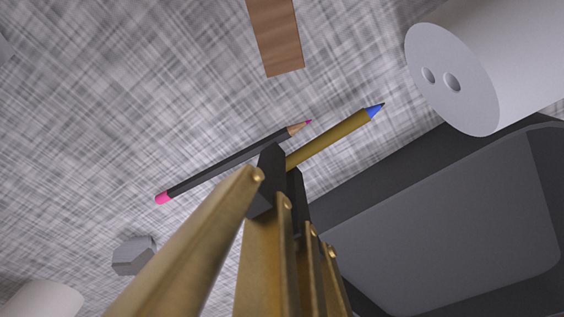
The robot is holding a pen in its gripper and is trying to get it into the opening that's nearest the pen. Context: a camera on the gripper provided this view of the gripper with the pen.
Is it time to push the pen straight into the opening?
Yes. It's lined up and straight, so push it straight in.
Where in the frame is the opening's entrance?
(428, 75)
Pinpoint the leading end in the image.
(384, 103)
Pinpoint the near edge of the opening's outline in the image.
(431, 73)
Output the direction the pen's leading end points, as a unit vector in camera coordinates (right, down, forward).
[0.80, -0.51, -0.30]
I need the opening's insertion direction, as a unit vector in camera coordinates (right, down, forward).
[0.80, -0.51, -0.30]
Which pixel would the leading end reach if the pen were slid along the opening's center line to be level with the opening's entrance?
(428, 75)
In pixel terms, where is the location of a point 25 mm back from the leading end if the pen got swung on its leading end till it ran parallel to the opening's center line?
(336, 133)
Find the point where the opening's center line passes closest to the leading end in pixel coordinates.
(384, 102)
